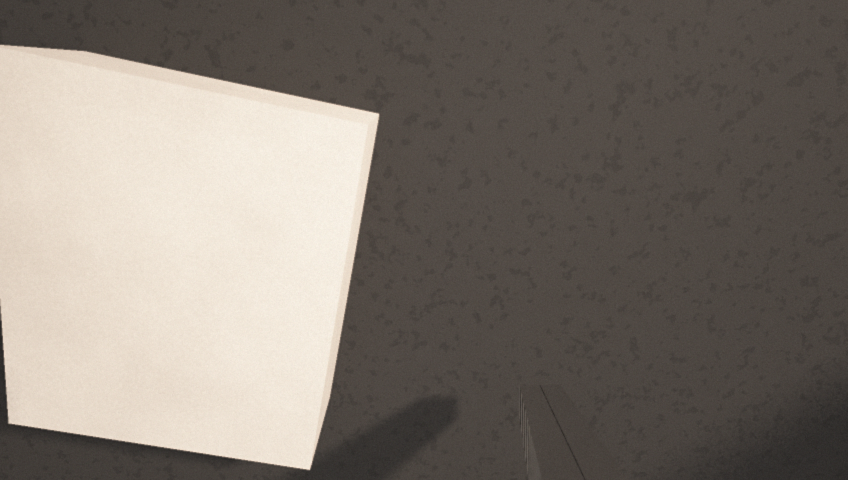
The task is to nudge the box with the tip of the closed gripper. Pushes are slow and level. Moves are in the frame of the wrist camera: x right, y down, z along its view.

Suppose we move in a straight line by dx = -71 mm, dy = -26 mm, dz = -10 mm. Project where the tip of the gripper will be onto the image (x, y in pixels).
(252, 301)

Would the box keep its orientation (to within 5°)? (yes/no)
yes

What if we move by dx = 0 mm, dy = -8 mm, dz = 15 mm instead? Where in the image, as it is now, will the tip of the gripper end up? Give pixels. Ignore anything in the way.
(525, 351)

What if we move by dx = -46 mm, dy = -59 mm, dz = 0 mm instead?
(363, 171)
